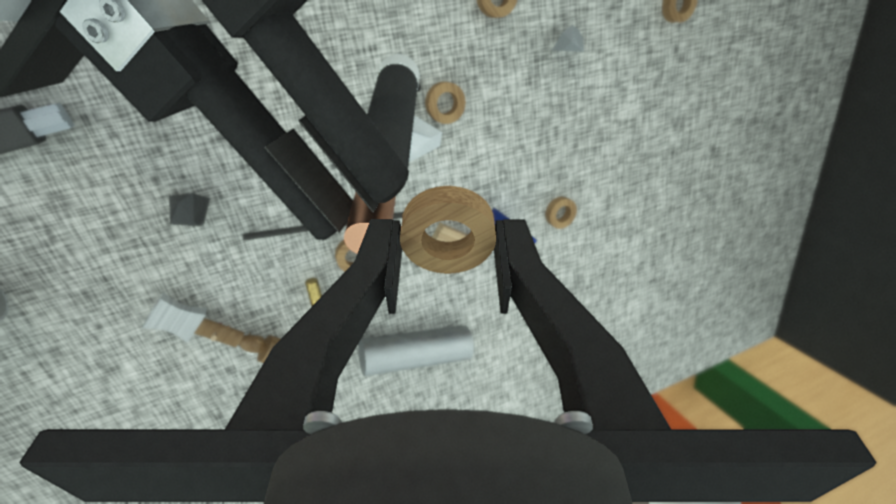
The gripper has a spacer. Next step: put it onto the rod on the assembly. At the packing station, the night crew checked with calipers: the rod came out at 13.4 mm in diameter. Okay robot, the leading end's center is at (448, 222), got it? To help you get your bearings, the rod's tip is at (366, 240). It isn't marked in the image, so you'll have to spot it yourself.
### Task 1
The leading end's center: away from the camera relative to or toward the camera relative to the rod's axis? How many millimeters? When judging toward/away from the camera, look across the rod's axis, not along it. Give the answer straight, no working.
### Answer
Toward, 12 mm
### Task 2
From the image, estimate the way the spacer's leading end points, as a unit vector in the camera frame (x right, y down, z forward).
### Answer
[0.00, -0.70, 0.72]
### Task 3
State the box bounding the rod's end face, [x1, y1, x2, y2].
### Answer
[344, 222, 389, 256]
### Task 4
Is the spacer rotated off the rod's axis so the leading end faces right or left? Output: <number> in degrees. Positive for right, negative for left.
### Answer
0.0
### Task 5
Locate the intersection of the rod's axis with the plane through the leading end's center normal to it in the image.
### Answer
(366, 244)
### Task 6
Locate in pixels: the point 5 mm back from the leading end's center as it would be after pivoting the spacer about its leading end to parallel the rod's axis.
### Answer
(448, 234)
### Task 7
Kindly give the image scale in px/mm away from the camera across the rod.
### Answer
2.5
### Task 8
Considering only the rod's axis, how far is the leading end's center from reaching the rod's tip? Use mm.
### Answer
2 mm
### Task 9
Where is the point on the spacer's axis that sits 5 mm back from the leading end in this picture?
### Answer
(448, 234)
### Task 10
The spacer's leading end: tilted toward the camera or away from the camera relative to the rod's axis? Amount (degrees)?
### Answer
0.0°
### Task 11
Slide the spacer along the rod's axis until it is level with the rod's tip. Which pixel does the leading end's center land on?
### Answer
(448, 218)
